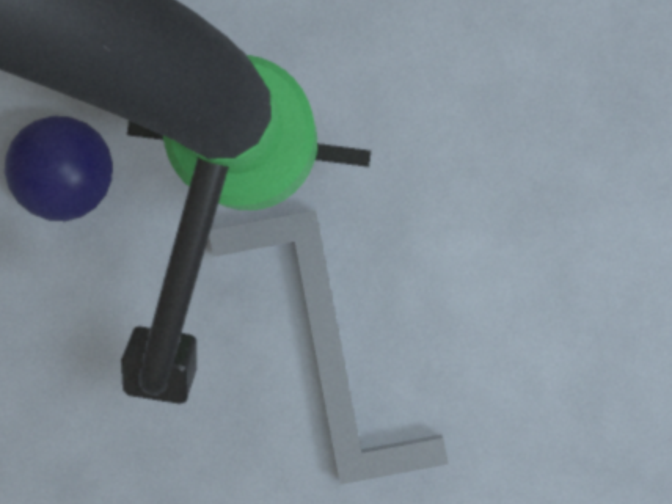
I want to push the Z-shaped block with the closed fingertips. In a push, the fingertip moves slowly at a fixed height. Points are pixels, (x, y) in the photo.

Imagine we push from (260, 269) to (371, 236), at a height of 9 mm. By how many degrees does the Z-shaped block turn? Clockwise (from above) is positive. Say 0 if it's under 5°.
25
